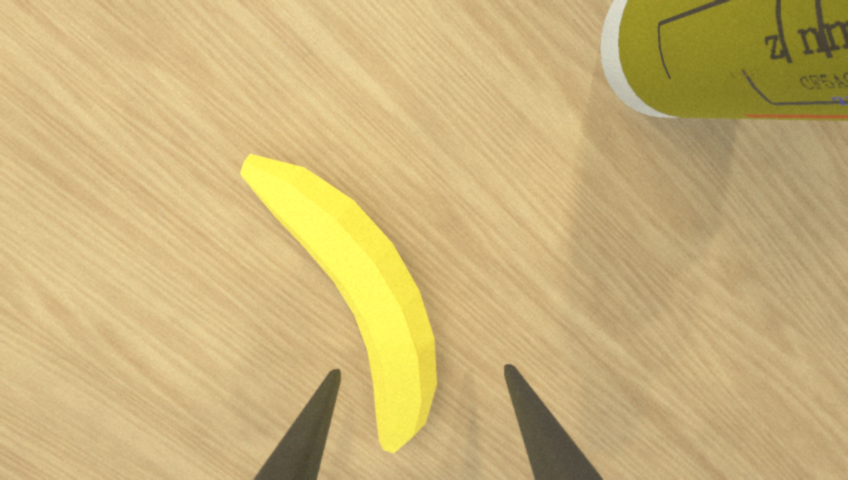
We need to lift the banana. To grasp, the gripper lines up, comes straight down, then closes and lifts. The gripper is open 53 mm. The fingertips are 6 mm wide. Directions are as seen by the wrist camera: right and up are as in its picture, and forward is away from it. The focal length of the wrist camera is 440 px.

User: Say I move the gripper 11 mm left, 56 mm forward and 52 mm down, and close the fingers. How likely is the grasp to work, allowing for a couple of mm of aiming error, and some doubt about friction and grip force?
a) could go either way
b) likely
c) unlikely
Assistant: c
